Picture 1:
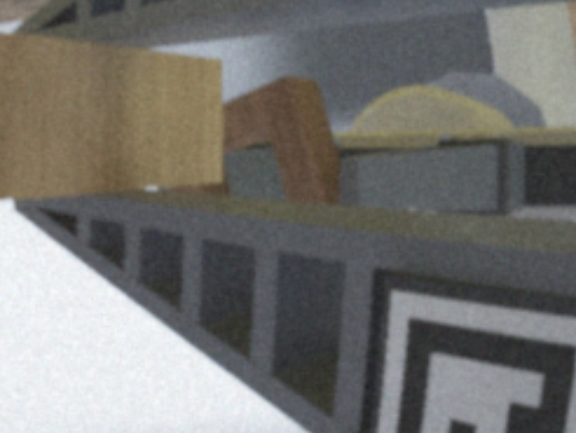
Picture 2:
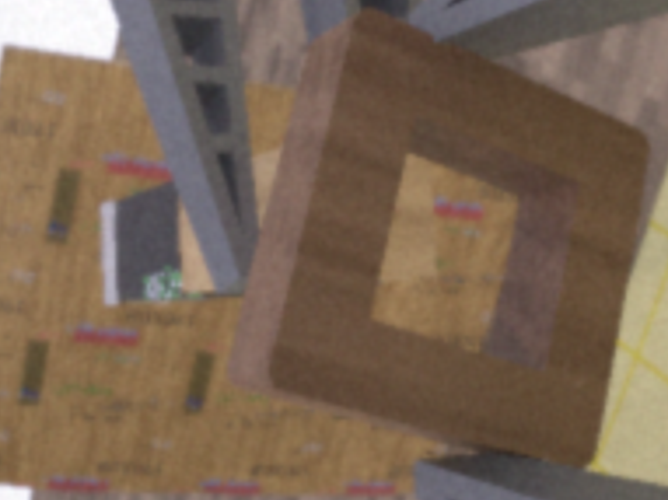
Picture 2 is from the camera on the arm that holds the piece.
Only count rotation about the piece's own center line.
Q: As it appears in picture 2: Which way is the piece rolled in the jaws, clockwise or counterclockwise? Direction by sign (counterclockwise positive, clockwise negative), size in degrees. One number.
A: -17
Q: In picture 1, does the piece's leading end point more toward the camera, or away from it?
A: Toward
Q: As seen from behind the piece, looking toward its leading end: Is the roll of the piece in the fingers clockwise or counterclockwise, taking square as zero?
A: Clockwise
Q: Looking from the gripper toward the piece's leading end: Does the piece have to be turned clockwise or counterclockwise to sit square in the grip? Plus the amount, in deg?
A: 17° counterclockwise
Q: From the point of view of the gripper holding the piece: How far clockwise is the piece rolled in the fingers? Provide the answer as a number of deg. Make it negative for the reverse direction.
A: +17
